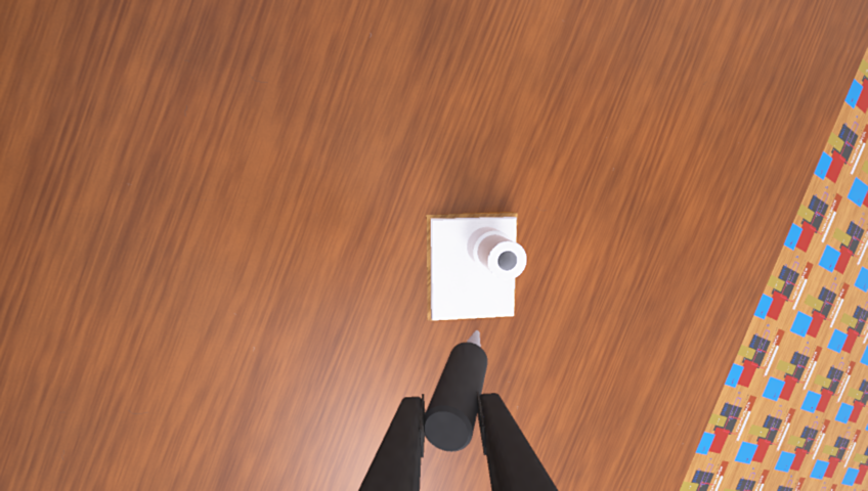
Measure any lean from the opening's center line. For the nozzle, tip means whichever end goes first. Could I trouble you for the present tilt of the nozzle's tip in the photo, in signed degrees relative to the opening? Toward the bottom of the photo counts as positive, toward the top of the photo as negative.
-2°
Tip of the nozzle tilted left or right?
Right
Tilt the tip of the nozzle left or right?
Left
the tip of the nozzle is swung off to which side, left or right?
right
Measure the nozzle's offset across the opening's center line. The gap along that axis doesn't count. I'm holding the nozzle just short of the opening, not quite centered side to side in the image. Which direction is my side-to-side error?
Leftward.
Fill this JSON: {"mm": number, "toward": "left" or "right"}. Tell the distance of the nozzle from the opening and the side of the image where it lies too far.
{"mm": 24, "toward": "left"}
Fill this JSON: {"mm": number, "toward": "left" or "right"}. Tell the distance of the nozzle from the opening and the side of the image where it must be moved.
{"mm": 24, "toward": "right"}
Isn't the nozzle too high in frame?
No
